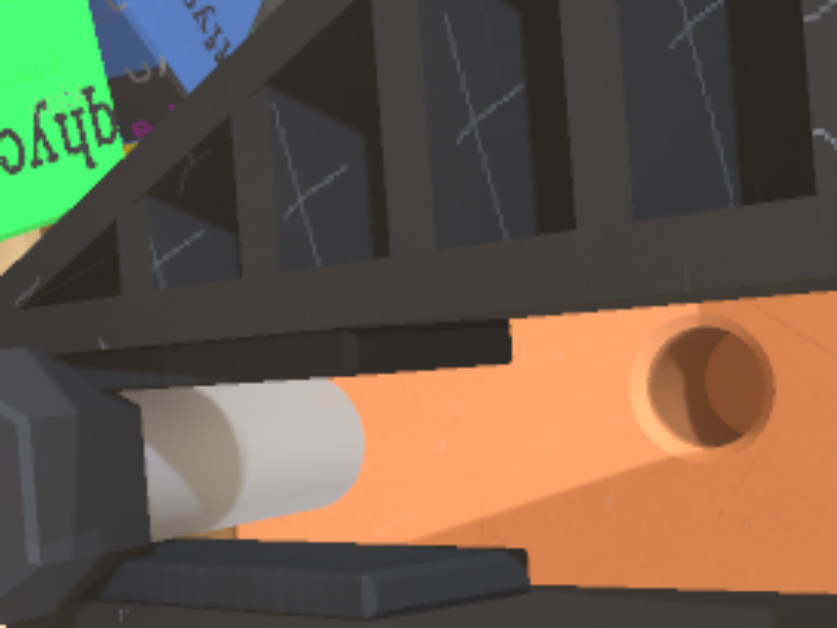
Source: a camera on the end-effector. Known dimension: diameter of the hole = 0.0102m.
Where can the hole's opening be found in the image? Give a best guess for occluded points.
(700, 387)

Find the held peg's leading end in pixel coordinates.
(304, 441)

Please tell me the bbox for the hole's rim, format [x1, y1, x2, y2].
[641, 326, 761, 449]

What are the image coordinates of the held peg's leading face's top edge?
(295, 373)

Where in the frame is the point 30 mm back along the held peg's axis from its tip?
(45, 479)

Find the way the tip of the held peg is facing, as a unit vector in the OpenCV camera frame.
[0.60, -0.04, 0.80]

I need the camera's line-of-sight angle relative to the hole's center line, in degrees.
21°

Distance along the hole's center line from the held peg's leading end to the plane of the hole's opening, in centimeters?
3.89 cm

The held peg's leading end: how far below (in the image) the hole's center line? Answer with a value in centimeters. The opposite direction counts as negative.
0.03

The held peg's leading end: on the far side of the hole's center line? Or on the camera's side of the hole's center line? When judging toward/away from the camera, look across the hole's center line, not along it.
far side
